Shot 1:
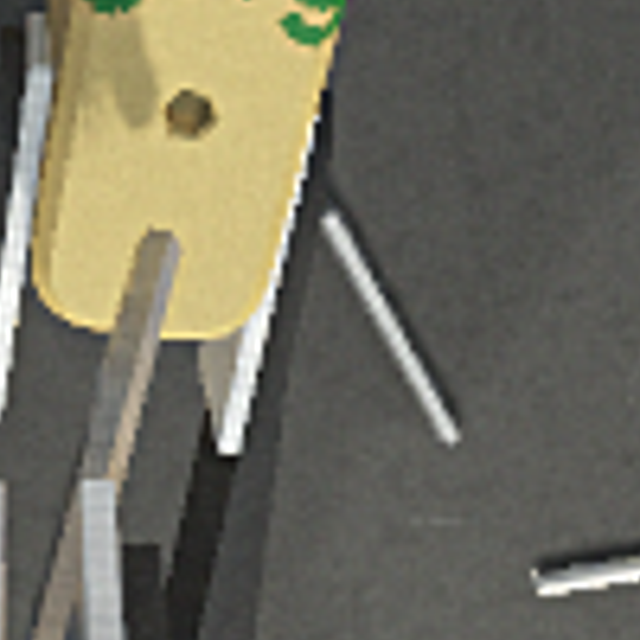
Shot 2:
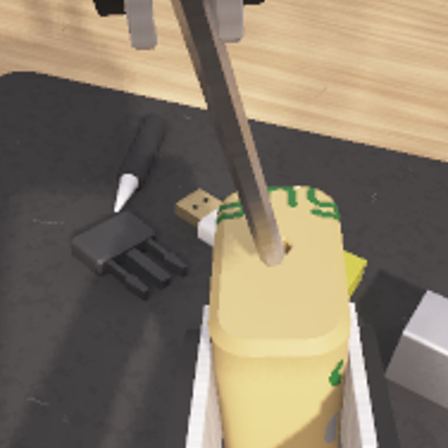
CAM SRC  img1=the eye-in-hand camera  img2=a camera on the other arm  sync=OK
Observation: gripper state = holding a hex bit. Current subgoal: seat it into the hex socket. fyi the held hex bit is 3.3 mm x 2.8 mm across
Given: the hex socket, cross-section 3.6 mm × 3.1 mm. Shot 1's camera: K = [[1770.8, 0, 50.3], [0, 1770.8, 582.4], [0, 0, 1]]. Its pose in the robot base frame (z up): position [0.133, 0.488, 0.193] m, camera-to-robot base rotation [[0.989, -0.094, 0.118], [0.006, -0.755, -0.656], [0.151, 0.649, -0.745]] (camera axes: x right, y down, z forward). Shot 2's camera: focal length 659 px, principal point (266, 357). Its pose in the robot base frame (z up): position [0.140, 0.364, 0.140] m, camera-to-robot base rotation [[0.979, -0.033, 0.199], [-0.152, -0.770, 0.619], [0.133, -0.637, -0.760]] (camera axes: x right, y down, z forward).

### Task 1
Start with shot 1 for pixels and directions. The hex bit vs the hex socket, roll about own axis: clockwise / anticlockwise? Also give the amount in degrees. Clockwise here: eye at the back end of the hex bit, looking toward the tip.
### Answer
Can't tell exactly from this view: probably between 20 deg clockwise and 14 deg anticlockwise. A closer look or another angle would help.

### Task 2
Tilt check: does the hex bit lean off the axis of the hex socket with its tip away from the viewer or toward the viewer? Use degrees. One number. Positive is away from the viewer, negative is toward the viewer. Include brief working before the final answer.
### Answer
Tip at (159, 244)
30 mm back along its center line: (75, 556)
If it were straight, that would be at (182, 495)
The difference has a component of 60.4 px away from the viewer
At about 13.67 px/mm, that's 60.4 / 13.67 = 4.4 mm
Its back end leans asin(4.4 / 30) = 8° that way, so its tip points toward the viewer
So: -8

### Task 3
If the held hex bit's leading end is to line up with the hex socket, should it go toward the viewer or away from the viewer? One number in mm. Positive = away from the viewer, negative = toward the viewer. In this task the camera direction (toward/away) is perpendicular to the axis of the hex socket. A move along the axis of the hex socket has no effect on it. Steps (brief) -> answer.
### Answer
Shot 1: tip at (159, 244), hex socket at (189, 114)
Shot 2: tip at (273, 257), hex socket at (278, 246)
Let g be the gap along the axis, d the offset away from shot 1's camera, and s the offset to the right in shot 1
s ≈ -3.0 mm
In shot 1 it looks 8.4 mm out along the axis: 0.41 g + 0.91 d + 0.03 s = 8.4
In shot 2 it looks -1.4 mm out along the axis: 0.77 g - 0.61 d + 0.19 s = -1.4
Solving: g = 4.7 mm, d = 7.2 mm
So: -7.2

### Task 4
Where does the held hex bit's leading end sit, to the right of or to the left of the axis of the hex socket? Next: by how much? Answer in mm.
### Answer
left, 3.0 mm
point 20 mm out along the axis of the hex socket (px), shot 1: (207, 252)
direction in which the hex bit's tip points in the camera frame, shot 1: [0.21, -0.74, 0.64]
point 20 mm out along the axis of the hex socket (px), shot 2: (276, 110)
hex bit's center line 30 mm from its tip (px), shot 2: (207, 48)
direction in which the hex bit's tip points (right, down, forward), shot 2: [0.20, 0.47, 0.86]
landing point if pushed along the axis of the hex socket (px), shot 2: (273, 285)
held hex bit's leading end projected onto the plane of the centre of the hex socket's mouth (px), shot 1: (157, 213)
